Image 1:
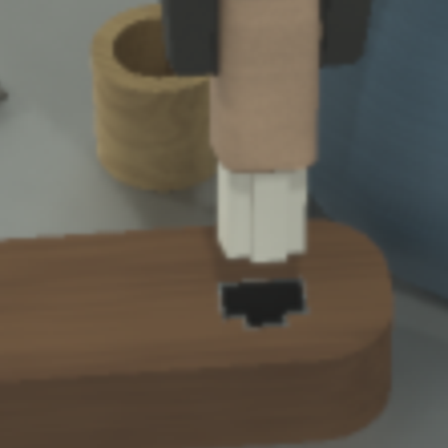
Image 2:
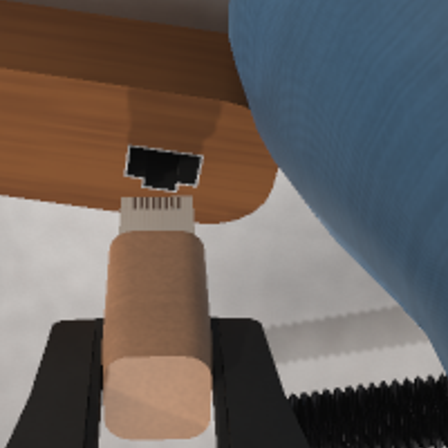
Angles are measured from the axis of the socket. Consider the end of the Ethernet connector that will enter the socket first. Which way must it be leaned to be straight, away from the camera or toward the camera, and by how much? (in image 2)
Toward the camera, 17°

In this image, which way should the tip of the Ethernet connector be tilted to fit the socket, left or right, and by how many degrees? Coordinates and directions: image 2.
Right, 4 degrees

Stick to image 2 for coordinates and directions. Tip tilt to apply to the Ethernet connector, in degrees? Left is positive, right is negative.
-4°

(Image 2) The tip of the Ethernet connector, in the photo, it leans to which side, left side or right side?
left

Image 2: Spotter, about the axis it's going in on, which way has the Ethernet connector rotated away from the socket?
Counterclockwise

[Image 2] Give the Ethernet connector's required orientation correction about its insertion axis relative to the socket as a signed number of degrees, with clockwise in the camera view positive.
8°
